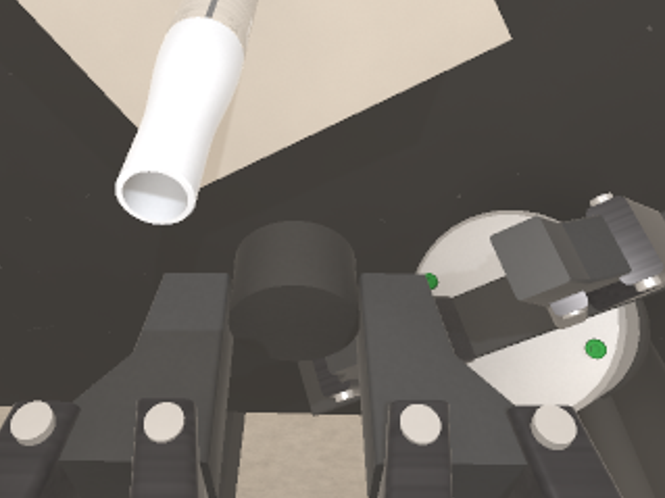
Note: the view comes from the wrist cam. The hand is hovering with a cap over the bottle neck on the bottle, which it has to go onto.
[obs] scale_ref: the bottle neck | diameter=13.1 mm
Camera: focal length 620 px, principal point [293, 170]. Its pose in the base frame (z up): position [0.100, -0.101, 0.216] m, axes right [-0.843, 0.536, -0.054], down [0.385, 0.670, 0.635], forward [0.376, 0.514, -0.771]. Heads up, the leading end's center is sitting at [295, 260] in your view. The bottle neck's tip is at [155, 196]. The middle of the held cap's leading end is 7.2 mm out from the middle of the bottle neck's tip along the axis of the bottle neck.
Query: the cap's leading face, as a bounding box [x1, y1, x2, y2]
[235, 219, 354, 296]

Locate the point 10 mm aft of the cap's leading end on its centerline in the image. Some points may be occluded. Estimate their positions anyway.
[294, 313]

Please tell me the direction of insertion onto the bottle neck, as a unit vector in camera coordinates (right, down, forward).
[0.05, -0.63, 0.77]

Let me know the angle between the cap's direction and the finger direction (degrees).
0

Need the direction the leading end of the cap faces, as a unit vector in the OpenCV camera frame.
[0.01, -0.67, 0.74]

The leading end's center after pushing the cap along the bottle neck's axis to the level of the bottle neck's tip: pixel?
[297, 228]

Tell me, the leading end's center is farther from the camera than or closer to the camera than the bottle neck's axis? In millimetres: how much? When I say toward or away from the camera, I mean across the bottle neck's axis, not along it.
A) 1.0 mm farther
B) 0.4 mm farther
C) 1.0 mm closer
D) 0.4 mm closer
A

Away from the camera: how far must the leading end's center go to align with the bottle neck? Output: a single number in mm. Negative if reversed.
-1.0

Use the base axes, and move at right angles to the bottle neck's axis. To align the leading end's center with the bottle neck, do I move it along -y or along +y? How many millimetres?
17.5 mm -y

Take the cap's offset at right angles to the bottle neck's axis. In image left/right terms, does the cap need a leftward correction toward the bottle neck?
Yes

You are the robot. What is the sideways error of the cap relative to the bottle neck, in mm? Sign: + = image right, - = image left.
+23.9 mm

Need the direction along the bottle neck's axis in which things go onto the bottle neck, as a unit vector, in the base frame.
[0.00, 0.00, -1.00]

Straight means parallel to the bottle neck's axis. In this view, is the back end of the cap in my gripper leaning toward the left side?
No

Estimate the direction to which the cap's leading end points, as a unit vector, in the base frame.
[0.01, -0.06, -1.00]

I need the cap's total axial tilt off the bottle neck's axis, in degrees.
4
